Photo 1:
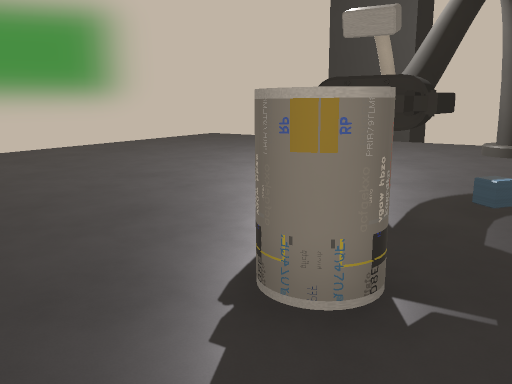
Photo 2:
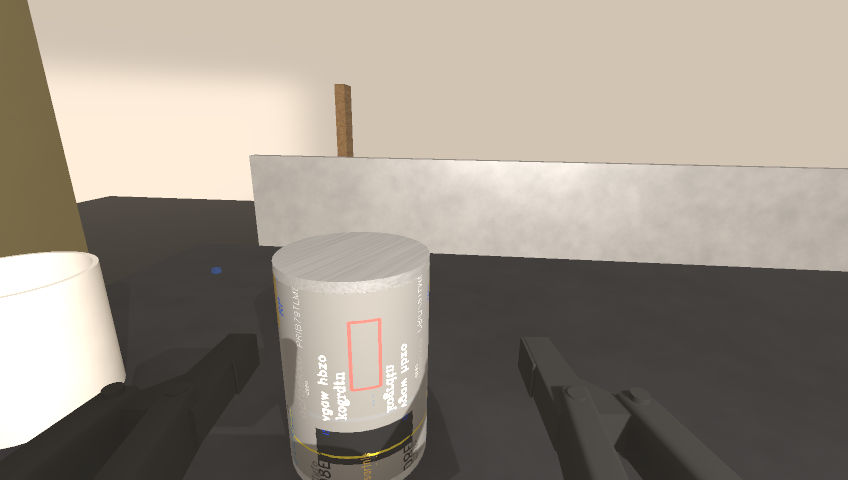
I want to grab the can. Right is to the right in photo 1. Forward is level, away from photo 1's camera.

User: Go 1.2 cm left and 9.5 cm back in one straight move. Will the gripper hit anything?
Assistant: Yes.
